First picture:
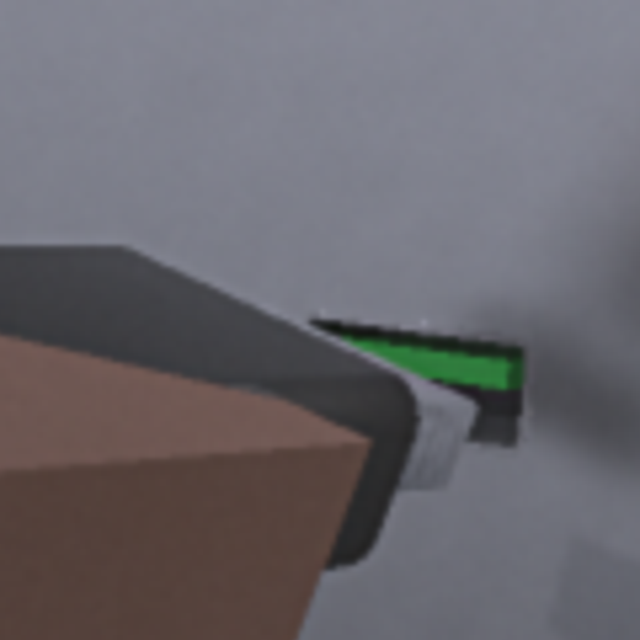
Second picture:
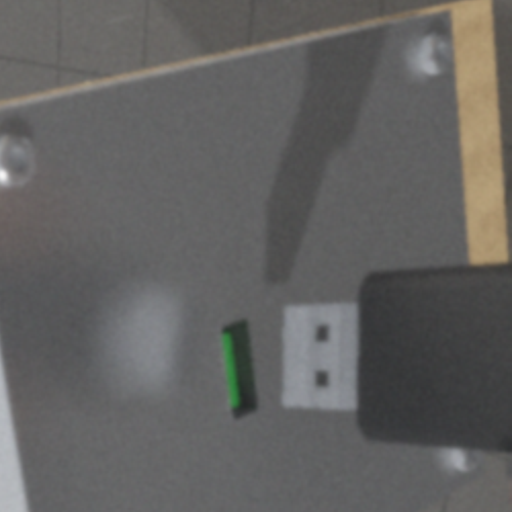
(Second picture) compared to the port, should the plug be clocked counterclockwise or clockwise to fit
counterclockwise
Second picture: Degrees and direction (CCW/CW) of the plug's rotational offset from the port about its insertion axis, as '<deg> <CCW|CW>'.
16 CW
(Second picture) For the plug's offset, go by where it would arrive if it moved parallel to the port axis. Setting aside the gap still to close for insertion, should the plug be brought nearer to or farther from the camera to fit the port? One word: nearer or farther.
farther
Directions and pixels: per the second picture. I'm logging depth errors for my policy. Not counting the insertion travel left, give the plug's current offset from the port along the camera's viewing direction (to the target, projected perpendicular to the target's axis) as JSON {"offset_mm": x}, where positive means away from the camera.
{"offset_mm": -0.8}
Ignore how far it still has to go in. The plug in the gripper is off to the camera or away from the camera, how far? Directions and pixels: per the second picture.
To the camera, 0.8 mm.
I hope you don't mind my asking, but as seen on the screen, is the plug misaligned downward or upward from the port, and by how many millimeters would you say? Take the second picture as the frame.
Upward, 2.4 mm
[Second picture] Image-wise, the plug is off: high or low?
High
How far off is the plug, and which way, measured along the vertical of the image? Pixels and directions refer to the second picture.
2.4 mm toward the top
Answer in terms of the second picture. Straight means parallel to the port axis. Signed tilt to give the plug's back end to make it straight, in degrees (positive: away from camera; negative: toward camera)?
+3°
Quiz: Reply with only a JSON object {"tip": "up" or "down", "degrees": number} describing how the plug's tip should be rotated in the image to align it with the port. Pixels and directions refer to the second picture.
{"tip": "up", "degrees": 4}
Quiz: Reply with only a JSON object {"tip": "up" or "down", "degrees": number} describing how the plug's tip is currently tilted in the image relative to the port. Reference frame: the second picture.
{"tip": "down", "degrees": 4}
